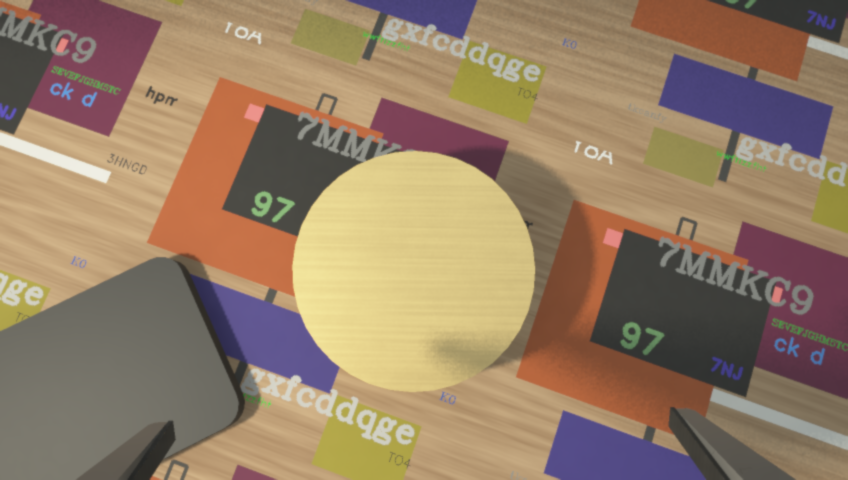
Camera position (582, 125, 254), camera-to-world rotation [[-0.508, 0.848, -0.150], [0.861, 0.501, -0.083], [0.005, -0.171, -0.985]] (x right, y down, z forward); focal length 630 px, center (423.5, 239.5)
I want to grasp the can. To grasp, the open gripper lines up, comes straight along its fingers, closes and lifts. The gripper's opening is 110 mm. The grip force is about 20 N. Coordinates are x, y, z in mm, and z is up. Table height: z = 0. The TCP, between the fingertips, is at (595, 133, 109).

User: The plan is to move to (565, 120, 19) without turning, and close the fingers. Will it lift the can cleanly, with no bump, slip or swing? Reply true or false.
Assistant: true

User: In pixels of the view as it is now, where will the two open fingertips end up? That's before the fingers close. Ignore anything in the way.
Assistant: (285, 306) and (580, 298)
